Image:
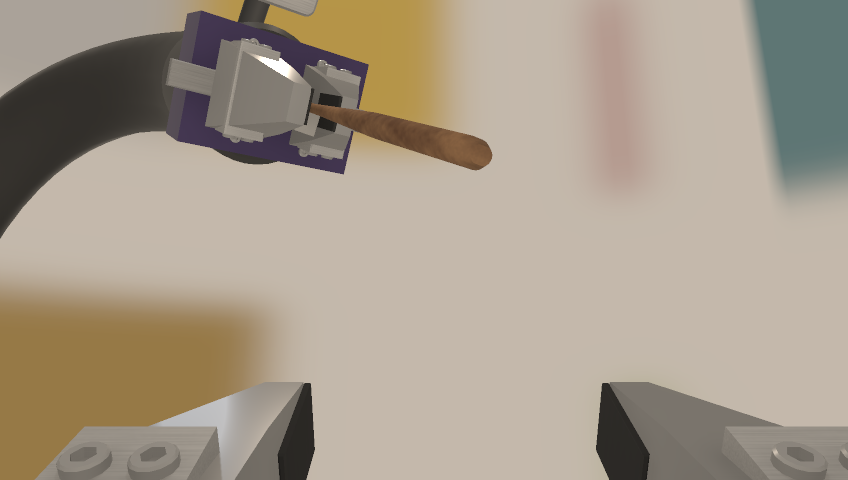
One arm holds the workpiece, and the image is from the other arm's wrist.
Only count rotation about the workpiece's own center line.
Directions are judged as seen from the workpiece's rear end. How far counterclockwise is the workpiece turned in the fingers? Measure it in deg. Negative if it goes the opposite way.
5.2
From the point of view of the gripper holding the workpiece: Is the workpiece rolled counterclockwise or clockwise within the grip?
counterclockwise
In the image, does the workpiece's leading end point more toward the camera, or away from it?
toward
